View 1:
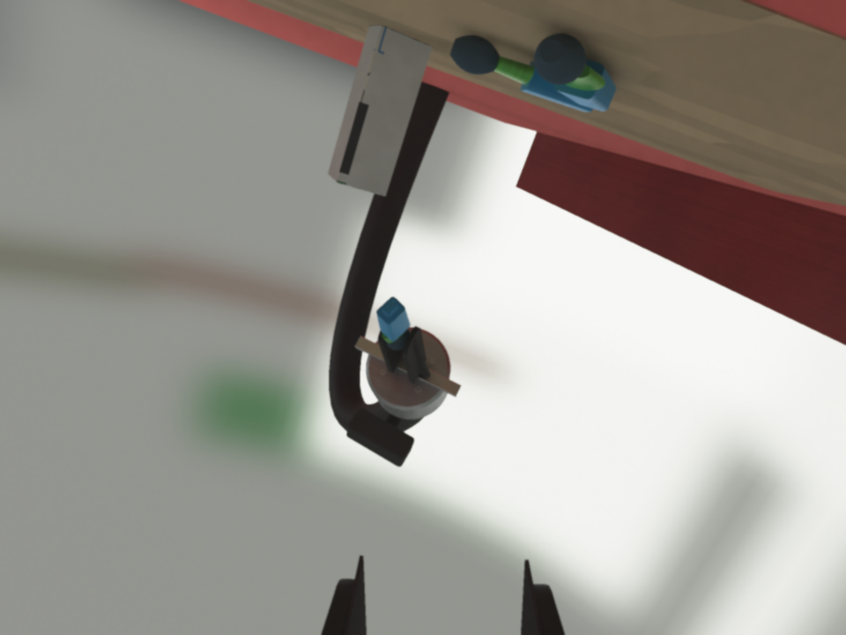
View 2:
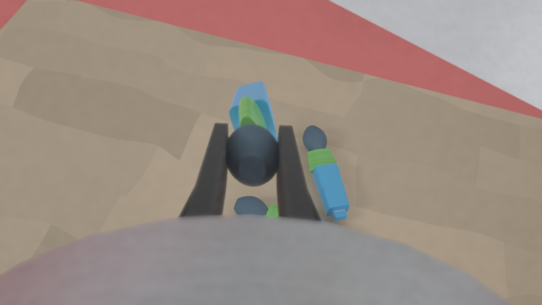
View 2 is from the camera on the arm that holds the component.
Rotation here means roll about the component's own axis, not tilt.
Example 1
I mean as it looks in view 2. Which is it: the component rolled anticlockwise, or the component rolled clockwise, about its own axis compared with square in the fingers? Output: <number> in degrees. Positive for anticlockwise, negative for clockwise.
18.2
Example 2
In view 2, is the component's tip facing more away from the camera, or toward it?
Away
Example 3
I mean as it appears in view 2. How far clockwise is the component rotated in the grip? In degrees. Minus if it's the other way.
-18.2
